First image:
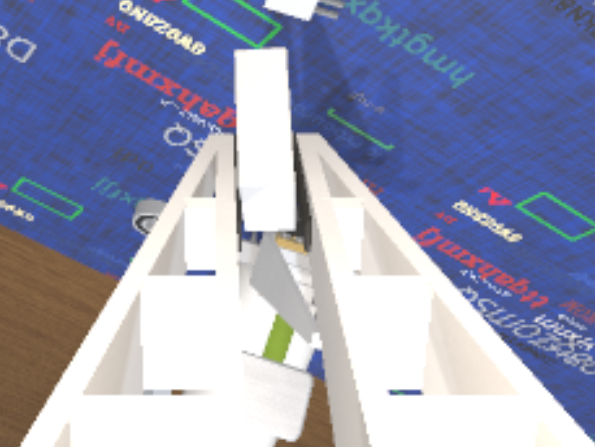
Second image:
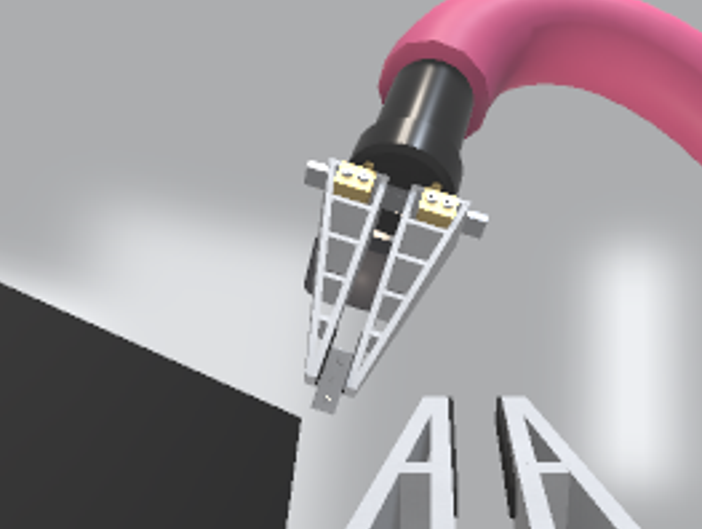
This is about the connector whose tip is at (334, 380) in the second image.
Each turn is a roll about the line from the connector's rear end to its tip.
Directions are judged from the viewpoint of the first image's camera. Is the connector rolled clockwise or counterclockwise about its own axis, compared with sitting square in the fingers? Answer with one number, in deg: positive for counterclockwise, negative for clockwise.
0.9

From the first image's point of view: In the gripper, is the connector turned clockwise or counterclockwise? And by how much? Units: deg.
Counterclockwise, 0.9°

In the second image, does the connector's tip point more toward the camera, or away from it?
Toward

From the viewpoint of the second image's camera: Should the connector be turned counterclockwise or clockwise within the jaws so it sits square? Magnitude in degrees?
Counterclockwise, 0.9°
